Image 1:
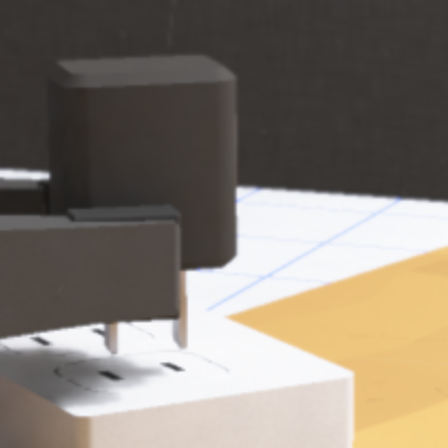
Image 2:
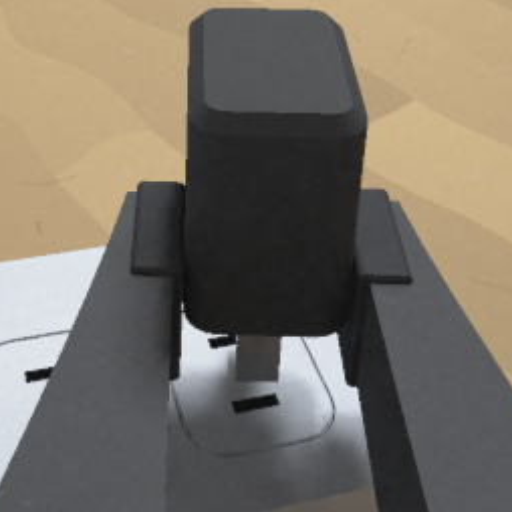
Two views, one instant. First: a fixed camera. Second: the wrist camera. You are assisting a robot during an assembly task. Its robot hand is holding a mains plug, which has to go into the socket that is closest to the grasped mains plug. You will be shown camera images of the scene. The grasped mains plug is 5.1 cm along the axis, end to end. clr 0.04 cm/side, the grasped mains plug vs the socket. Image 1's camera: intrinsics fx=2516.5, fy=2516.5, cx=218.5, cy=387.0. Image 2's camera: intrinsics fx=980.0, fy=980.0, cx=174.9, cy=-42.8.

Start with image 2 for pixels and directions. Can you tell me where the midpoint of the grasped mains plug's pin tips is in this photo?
(254, 346)
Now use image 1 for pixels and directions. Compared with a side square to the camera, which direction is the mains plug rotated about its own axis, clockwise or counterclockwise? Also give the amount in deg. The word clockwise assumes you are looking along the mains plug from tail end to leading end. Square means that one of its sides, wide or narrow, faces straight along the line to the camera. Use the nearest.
Counterclockwise, 12 deg
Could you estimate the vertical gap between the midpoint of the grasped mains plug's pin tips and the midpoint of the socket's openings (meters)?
0.0046 m
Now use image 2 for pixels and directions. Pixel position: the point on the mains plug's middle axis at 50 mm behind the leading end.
(271, 63)
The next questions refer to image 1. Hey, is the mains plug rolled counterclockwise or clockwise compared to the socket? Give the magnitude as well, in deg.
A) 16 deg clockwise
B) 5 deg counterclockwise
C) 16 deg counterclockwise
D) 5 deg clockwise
A
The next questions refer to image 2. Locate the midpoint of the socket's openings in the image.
(242, 370)
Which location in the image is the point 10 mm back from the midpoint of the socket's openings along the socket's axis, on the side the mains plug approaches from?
(245, 321)
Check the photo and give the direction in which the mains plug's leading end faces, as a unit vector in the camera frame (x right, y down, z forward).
[-0.01, 0.91, 0.41]
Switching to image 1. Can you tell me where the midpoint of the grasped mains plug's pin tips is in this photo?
(145, 348)
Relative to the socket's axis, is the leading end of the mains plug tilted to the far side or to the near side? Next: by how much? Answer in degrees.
0 deg
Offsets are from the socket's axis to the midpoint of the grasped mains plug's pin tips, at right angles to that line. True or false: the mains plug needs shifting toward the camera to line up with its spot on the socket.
False
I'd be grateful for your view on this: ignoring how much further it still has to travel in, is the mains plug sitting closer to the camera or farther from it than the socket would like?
closer
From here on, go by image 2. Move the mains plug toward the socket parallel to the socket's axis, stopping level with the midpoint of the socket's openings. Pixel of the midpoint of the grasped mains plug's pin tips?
(252, 368)
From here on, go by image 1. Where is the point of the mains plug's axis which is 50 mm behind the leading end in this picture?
(140, 71)
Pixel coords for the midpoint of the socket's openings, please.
(141, 371)
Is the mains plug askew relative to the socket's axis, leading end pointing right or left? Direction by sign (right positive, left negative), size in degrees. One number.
1
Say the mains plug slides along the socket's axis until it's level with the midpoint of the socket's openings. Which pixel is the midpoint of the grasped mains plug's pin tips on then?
(145, 373)
